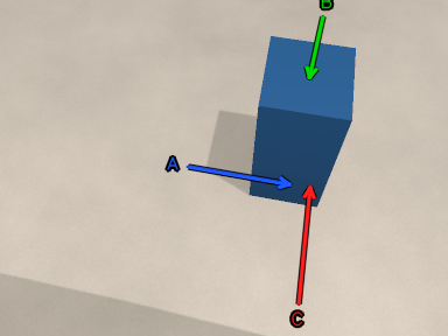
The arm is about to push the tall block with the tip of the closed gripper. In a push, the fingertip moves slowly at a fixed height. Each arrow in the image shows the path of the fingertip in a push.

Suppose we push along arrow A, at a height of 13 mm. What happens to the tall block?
It slides, and turns counterclockwise by about 50° (seen from above).
